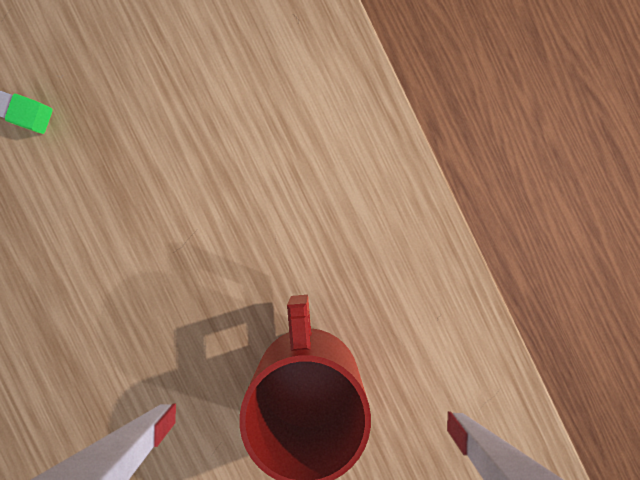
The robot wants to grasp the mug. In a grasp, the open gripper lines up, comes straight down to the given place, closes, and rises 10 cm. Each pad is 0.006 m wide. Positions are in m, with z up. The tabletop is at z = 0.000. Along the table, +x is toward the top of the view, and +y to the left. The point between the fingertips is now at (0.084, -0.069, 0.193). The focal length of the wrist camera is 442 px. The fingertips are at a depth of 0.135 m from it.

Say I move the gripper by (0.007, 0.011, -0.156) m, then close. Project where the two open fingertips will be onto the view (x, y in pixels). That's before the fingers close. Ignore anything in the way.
(235, 308) and (361, 312)

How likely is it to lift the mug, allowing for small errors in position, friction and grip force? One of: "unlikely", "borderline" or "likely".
likely

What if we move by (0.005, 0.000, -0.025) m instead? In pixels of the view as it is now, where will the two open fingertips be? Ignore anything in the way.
(198, 371) and (426, 378)

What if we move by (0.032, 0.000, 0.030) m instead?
(135, 328) and (483, 338)

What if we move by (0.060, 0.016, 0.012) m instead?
(103, 214) and (401, 223)

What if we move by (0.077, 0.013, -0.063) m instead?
(190, 185) and (376, 191)

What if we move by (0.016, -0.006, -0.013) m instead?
(207, 348) and (453, 355)

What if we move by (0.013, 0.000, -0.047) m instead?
(212, 336) and (413, 342)
